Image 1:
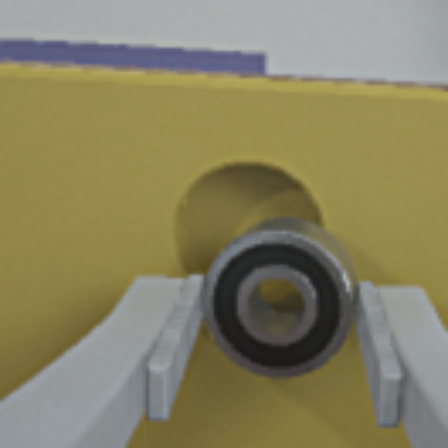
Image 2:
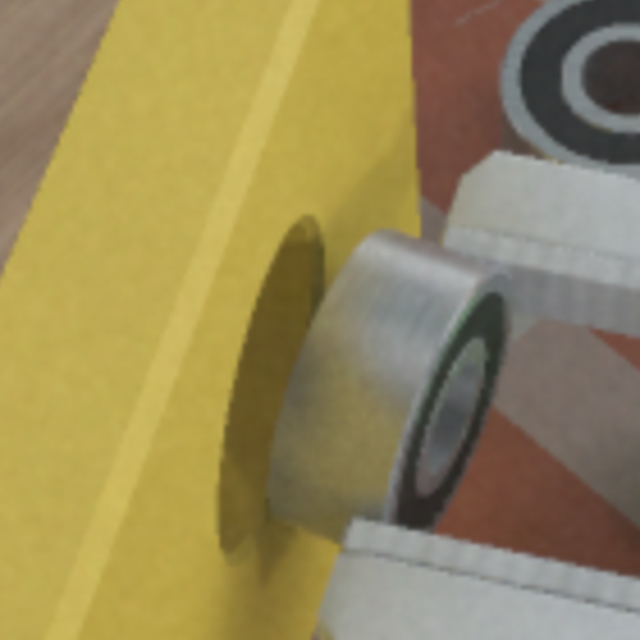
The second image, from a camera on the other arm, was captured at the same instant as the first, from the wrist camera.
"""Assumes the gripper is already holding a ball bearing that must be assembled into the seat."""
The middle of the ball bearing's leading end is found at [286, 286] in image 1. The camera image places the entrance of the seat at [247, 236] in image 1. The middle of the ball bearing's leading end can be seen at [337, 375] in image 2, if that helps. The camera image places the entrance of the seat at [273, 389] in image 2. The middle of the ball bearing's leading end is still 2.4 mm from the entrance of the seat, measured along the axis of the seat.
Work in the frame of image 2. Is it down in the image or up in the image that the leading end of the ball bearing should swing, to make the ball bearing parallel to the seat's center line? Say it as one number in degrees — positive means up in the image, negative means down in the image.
-8
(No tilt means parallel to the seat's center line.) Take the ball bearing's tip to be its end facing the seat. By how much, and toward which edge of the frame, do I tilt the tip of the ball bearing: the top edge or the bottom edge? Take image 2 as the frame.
8° toward the bottom edge
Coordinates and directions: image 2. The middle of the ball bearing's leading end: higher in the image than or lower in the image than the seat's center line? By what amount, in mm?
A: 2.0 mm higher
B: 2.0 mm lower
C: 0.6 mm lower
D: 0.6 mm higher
A
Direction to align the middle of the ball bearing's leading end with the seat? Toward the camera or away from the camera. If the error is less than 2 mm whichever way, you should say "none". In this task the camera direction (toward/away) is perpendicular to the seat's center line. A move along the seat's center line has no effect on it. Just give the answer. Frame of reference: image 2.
toward
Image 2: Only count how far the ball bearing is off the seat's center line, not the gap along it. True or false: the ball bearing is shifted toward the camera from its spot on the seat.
False
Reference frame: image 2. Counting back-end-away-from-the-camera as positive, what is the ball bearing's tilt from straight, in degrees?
-5 degrees
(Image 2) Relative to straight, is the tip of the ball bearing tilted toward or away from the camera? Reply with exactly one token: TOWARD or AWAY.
AWAY
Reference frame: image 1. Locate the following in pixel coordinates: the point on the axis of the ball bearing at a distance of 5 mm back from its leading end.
[281, 296]
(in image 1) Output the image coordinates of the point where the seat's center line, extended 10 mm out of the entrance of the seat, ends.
[243, 253]
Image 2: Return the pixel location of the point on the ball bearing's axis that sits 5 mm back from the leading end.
[398, 397]
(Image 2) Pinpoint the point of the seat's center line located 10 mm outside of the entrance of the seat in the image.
[408, 418]
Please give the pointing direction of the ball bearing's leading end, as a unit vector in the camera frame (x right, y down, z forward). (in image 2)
[-0.92, -0.32, 0.21]
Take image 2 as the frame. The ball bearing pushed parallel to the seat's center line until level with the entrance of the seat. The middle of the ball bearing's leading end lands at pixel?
[306, 368]
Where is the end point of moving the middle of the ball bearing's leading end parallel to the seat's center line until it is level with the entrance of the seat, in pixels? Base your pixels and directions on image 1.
[286, 282]
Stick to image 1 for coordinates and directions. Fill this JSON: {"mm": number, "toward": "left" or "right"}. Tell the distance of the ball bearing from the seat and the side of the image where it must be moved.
{"mm": 7.4, "toward": "left"}
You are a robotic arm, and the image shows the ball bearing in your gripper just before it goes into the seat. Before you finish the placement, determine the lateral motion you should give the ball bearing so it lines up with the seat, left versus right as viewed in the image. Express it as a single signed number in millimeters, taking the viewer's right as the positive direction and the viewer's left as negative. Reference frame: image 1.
-7.4 mm
